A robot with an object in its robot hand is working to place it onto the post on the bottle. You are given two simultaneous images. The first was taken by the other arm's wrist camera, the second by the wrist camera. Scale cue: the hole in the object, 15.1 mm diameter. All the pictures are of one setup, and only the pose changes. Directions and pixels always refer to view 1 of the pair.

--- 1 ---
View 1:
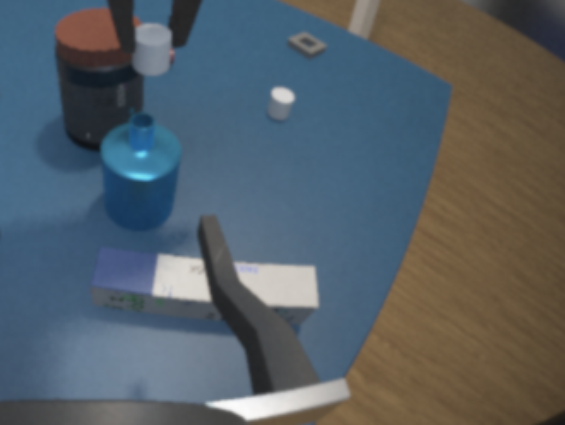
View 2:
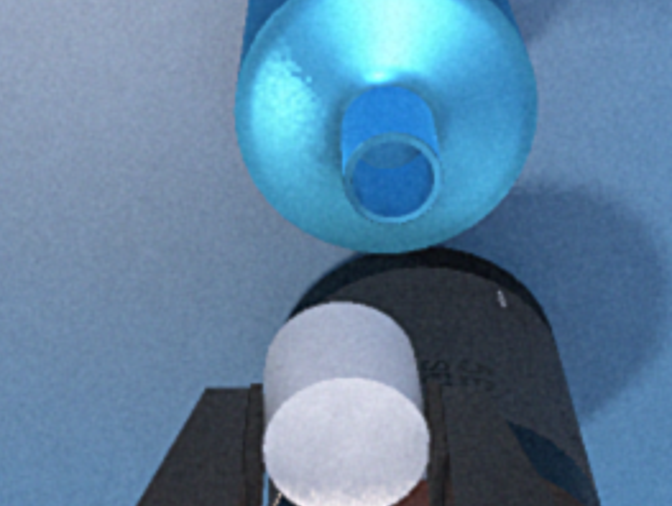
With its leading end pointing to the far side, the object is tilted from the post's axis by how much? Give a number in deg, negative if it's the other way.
4
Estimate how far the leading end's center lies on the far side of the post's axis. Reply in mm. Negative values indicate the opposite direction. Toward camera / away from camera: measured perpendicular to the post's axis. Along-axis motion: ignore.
16
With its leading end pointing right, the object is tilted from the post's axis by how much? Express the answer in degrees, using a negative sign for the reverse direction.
0
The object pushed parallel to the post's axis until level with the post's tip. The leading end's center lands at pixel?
(149, 102)

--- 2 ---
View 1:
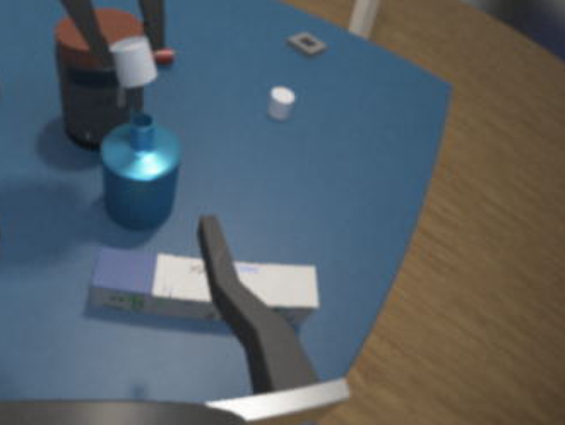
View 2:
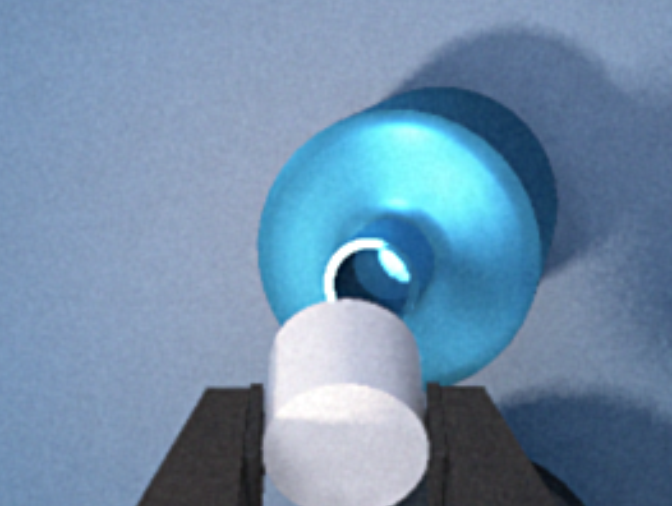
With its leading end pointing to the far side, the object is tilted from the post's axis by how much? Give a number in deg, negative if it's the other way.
-14
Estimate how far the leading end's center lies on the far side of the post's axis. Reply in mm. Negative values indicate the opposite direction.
4
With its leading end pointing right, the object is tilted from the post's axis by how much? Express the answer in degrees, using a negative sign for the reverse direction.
16
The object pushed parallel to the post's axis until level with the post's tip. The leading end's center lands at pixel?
(137, 115)

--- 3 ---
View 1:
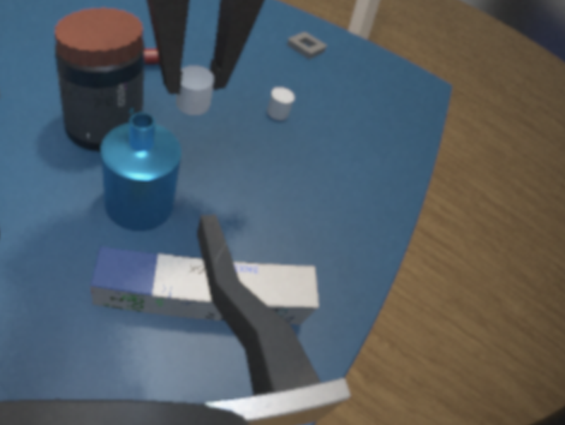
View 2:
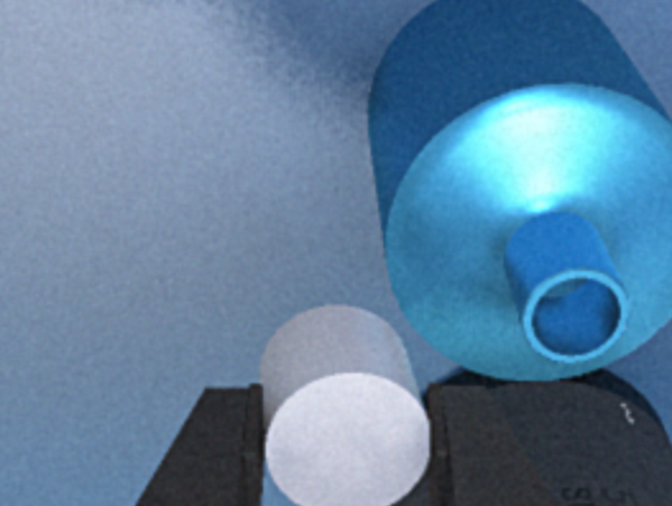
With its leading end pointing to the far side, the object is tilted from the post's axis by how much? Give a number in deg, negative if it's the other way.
5
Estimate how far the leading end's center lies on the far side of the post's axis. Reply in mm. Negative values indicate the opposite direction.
17
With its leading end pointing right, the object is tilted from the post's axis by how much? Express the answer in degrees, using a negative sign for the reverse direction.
2
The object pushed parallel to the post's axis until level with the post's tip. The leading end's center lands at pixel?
(192, 104)

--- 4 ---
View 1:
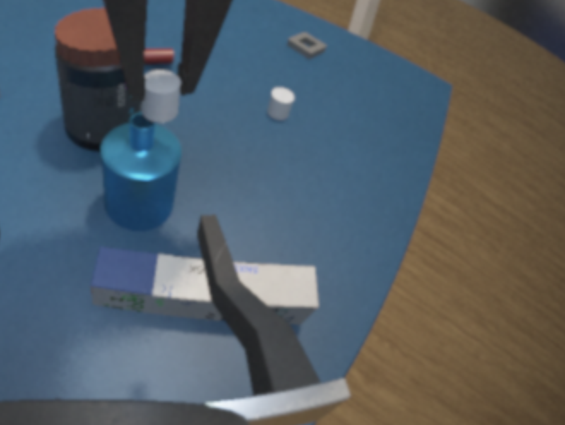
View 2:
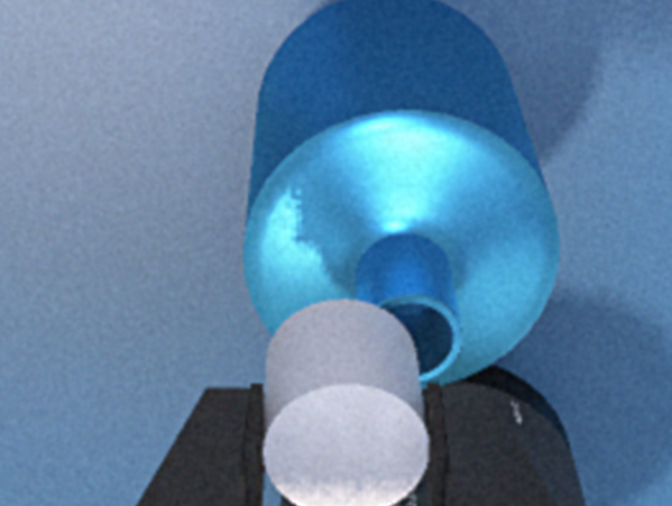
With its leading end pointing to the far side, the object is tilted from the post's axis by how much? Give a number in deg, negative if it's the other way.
0
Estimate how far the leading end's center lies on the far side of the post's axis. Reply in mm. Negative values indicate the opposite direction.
2
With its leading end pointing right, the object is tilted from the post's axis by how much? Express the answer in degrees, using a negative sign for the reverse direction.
1
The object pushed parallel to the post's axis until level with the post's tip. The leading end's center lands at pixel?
(159, 118)
